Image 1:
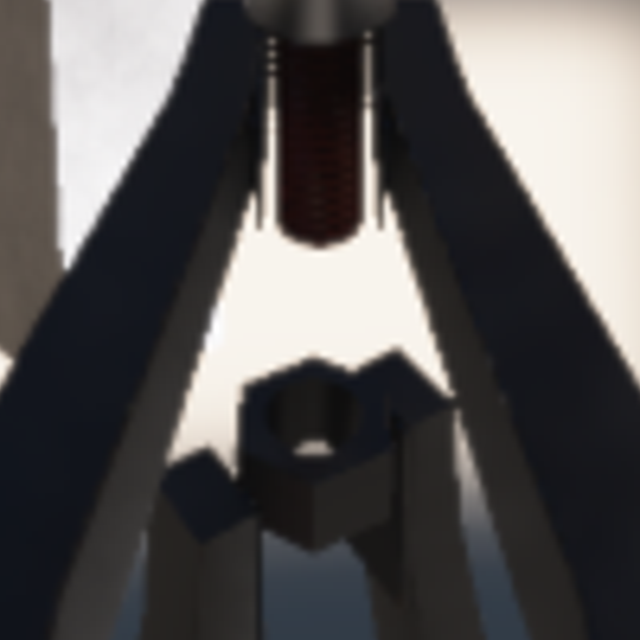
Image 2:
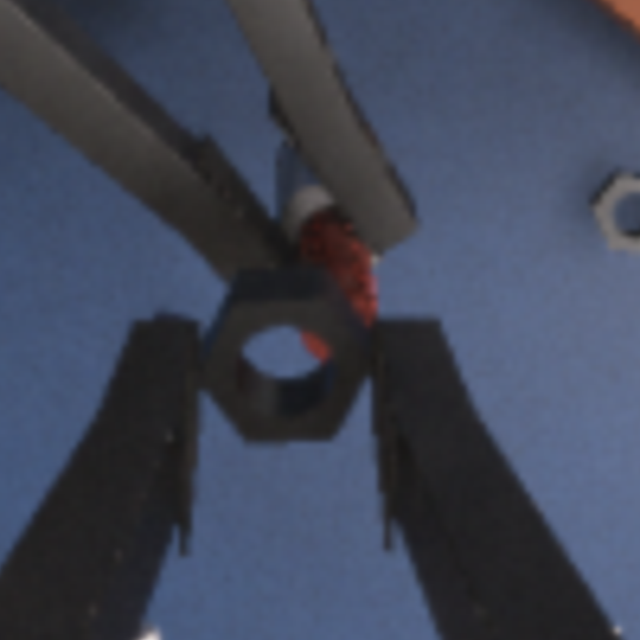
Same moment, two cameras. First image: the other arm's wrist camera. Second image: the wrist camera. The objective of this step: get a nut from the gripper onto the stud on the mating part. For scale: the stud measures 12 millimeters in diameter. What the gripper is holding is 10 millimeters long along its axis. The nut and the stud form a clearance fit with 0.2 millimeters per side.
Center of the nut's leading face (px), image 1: [313, 413]
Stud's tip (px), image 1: [319, 221]
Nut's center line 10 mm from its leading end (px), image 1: [314, 480]
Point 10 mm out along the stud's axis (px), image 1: [319, 286]
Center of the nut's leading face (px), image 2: [286, 334]
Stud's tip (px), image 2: [339, 329]
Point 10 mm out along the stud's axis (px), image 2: [342, 365]
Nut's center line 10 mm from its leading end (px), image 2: [285, 372]
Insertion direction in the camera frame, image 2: [-0.03, -0.27, 0.96]
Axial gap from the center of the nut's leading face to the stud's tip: 18.8 mm
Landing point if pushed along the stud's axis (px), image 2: [286, 268]
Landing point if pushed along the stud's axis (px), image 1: [313, 287]
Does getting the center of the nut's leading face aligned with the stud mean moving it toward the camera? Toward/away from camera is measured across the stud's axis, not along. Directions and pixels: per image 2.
No
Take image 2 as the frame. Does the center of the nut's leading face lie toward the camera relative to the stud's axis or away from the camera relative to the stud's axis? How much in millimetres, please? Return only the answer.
Toward, 10.2 mm
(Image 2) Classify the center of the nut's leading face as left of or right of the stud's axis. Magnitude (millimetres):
Left, 7.3 mm
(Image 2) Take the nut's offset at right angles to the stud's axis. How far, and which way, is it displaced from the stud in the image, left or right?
7.3 mm left
